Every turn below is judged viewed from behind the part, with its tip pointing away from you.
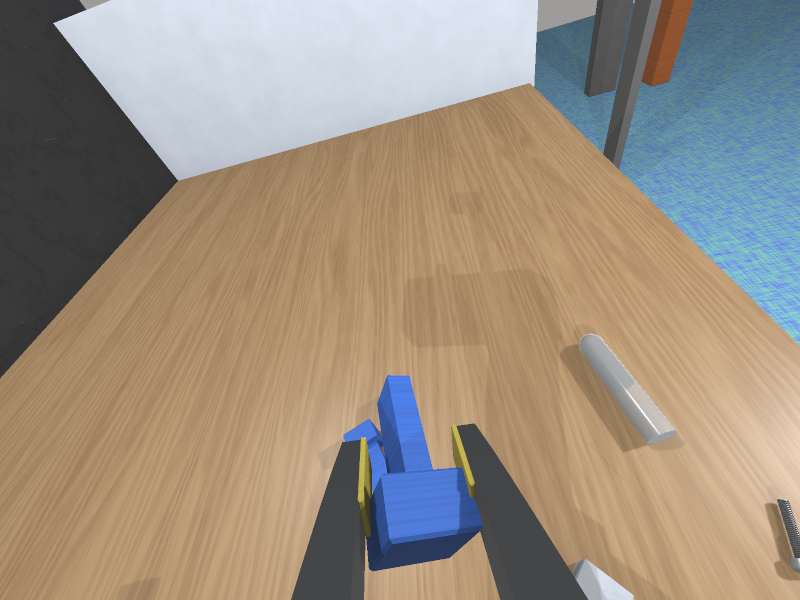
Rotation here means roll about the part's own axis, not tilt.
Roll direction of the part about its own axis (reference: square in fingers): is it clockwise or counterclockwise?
Clockwise

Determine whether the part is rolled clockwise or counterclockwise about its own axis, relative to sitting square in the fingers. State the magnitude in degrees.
19° clockwise
